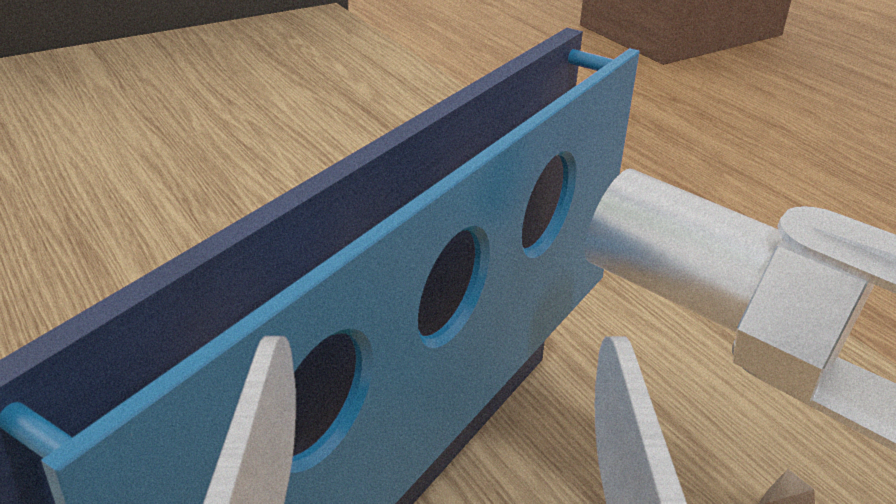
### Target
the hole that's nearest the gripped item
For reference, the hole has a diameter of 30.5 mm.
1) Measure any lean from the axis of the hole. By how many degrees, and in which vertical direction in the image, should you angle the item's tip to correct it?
5° down

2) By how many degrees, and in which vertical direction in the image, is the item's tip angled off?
5° up

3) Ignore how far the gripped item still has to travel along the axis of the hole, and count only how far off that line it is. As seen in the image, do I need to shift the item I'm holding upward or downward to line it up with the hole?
downward
